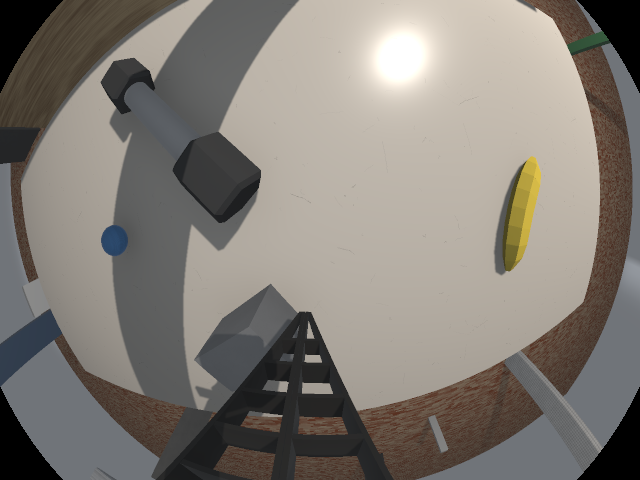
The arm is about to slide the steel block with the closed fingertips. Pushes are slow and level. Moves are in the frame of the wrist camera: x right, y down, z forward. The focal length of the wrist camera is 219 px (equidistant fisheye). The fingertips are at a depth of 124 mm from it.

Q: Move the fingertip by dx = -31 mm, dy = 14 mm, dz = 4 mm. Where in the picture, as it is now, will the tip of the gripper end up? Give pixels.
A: [257, 331]

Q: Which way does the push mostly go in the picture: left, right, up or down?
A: left

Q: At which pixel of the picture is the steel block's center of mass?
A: [250, 338]

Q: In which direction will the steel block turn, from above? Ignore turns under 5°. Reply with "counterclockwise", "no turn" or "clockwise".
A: counterclockwise

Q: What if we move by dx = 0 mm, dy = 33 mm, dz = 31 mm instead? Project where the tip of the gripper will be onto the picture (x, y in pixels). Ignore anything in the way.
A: [308, 341]

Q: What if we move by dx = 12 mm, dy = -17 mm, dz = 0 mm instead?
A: [324, 288]

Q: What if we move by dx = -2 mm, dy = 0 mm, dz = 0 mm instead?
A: [301, 315]

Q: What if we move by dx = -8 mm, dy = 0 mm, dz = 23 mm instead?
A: [295, 304]

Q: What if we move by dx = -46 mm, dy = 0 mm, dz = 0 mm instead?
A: [232, 311]

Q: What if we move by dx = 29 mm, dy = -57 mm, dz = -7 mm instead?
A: [357, 217]

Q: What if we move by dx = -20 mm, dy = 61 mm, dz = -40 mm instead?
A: [267, 433]
